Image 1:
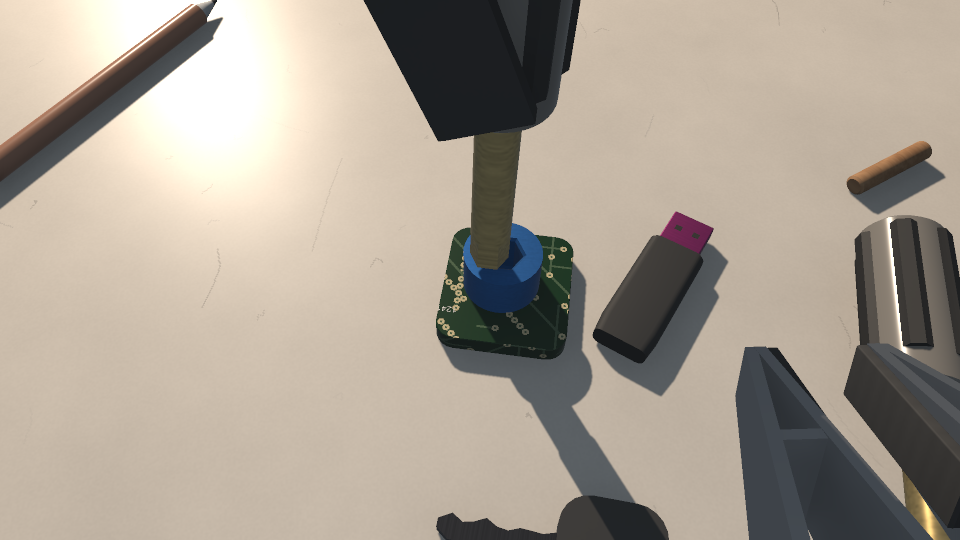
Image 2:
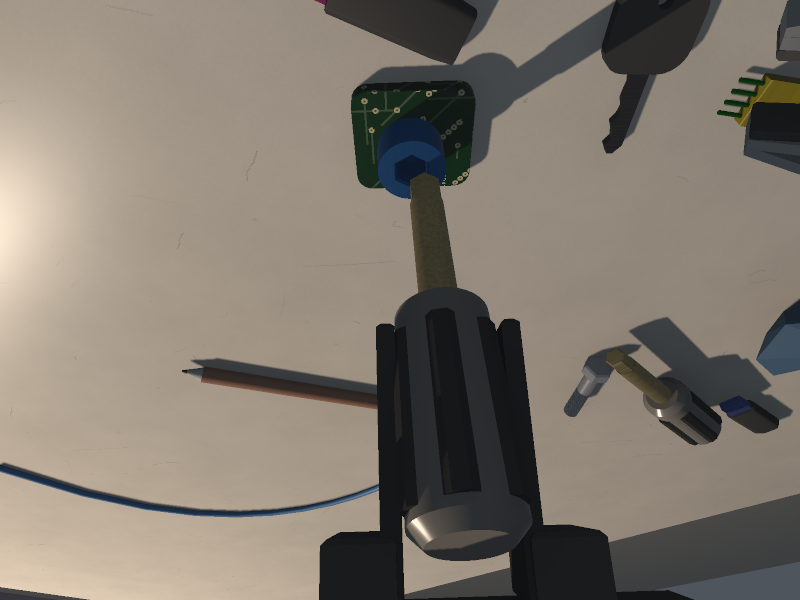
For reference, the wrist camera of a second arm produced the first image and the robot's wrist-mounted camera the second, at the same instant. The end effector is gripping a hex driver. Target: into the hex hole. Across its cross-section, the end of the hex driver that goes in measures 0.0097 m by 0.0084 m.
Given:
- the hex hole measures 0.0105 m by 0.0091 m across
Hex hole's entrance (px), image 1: (503, 252)
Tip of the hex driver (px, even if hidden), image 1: (489, 256)
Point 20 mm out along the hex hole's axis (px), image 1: (506, 200)
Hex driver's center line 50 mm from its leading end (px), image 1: (499, 105)
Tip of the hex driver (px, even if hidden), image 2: (424, 184)
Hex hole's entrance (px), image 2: (412, 171)
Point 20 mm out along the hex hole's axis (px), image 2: (415, 214)
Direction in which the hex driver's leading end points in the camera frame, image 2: [-0.04, -0.74, 0.67]
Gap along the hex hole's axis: 2 mm
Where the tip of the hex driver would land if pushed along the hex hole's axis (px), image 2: (423, 179)
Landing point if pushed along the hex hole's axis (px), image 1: (488, 262)
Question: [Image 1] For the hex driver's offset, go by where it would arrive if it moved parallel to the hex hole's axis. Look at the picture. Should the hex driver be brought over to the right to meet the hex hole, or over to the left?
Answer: right
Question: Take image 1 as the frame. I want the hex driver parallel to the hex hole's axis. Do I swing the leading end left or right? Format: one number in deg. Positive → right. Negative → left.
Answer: 1
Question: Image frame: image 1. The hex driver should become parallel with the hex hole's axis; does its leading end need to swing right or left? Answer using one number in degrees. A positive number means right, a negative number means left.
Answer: 1
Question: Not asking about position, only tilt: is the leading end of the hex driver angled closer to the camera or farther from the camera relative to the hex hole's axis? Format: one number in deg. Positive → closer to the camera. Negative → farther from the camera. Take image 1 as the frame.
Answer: -1
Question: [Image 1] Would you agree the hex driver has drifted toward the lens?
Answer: Yes
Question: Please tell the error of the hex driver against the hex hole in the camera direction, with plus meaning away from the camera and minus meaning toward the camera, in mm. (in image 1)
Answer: -3 mm
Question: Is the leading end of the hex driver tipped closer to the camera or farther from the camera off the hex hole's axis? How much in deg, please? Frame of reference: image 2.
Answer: Farther, 1°
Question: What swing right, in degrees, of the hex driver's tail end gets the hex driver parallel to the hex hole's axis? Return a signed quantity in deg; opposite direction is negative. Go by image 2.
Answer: -1
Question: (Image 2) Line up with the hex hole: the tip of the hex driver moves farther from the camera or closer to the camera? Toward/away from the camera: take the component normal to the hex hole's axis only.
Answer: Closer
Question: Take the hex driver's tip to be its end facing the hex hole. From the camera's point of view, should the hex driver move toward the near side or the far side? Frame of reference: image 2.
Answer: Toward the near side.
